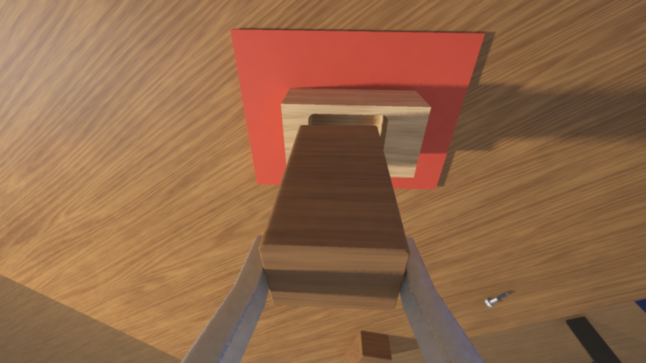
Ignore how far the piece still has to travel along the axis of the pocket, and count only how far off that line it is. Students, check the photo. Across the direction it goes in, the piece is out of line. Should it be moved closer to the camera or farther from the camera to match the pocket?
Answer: Farther
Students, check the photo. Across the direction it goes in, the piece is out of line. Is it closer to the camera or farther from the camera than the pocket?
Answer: Closer
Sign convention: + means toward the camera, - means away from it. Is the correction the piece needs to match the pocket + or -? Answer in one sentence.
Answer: The correction is -.
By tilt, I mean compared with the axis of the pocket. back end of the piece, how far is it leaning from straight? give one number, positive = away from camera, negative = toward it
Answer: +2°
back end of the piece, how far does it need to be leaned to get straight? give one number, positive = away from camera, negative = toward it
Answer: -2°
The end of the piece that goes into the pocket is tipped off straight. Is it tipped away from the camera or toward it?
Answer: toward
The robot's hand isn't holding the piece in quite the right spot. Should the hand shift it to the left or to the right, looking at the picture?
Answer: It should shift it to the right.
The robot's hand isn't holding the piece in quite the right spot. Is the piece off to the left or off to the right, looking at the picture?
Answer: It's off to the left.
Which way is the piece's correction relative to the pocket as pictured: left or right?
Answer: Right
